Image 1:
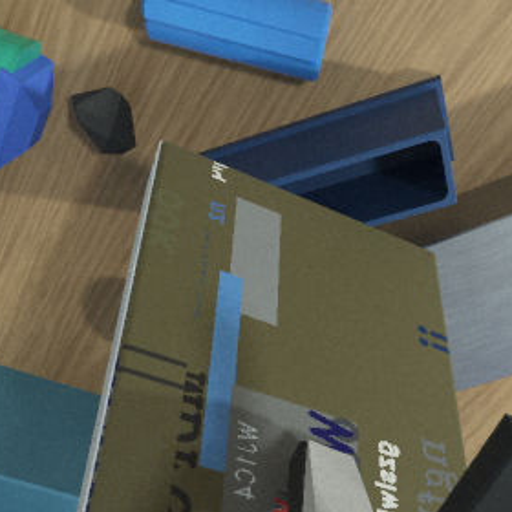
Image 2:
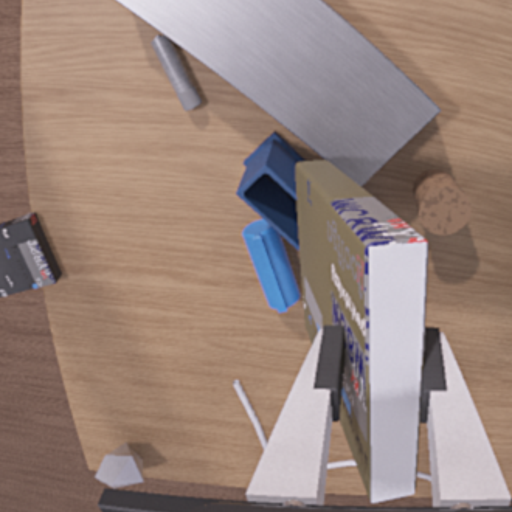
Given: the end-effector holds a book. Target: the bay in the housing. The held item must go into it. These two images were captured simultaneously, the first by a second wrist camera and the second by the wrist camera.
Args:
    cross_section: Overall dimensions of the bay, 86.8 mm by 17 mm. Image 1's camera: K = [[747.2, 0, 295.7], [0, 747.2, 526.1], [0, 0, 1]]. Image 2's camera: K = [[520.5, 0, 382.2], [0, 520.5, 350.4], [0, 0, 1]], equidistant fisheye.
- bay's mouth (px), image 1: (299, 211)
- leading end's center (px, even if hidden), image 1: (297, 222)
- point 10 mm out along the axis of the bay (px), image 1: (296, 223)
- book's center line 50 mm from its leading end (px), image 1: (295, 340)
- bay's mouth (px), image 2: (315, 240)
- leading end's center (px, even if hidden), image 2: (316, 248)
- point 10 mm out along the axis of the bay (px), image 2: (315, 249)
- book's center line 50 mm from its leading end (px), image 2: (337, 286)
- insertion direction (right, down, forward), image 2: [-0.10, -0.63, 0.77]
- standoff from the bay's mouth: 8.7 mm
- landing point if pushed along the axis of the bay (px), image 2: (316, 239)
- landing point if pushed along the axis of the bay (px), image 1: (299, 211)
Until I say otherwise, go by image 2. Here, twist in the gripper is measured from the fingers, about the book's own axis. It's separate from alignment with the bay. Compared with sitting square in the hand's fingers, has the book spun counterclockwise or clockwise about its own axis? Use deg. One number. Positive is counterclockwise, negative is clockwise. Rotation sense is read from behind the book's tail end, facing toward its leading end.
1
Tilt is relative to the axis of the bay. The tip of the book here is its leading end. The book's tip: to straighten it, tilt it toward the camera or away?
Toward, by 10°.
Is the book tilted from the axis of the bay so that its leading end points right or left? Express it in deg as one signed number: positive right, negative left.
-10
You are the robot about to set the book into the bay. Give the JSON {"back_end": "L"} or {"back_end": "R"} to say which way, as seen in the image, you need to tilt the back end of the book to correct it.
{"back_end": "L"}
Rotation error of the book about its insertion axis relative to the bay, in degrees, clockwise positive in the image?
+42
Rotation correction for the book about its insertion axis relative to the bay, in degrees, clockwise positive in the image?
-42
